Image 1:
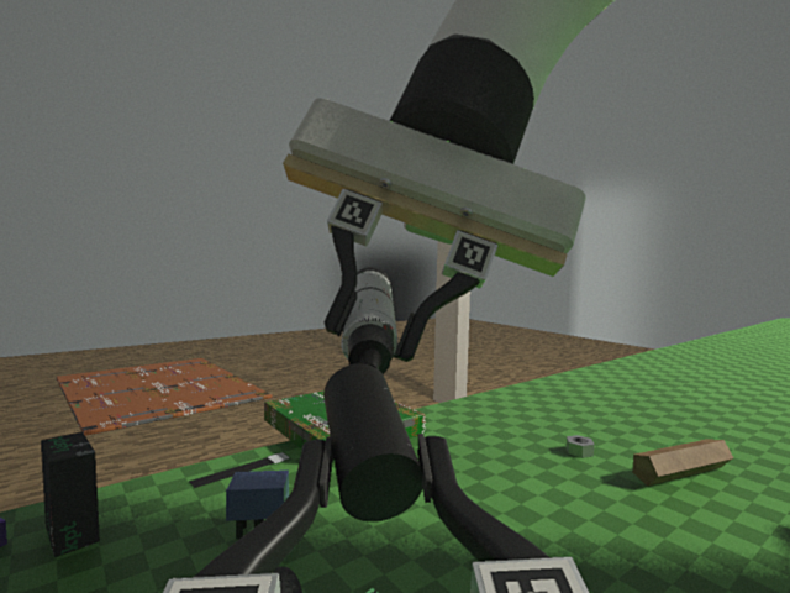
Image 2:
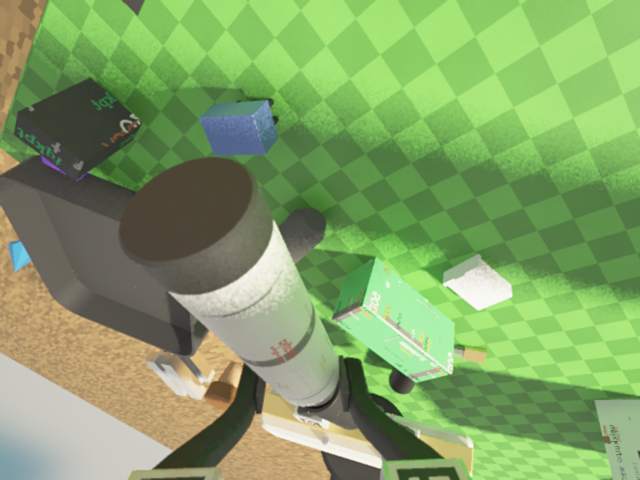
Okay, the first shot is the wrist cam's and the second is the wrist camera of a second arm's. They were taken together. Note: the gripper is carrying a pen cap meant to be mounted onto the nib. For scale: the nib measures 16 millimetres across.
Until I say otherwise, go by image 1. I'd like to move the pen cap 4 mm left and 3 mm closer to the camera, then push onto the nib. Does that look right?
No. That move goes the wrong way. Tilt the pen cap's back end 11° left and 4° closer to the camera, pivoting on its leading end. Shift the pen cap 4 mm right and 3 mm closer to the camera. Then slide it straight on.
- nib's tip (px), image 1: [369, 371]
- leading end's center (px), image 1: [355, 391]
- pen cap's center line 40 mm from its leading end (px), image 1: [382, 488]
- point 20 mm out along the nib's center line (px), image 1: [369, 403]
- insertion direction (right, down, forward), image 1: [-0.07, -0.31, 0.95]
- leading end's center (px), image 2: [316, 385]
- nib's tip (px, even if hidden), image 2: [320, 390]
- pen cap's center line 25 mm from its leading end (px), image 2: [339, 399]
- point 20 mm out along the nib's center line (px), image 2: [330, 403]
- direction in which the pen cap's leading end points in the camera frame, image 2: [-0.37, -0.54, -0.76]
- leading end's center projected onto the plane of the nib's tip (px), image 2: [312, 379]
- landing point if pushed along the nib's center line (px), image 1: [356, 379]
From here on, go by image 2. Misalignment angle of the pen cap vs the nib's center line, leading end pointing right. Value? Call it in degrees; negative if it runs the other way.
-11
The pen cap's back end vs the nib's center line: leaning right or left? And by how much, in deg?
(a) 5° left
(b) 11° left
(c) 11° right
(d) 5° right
c
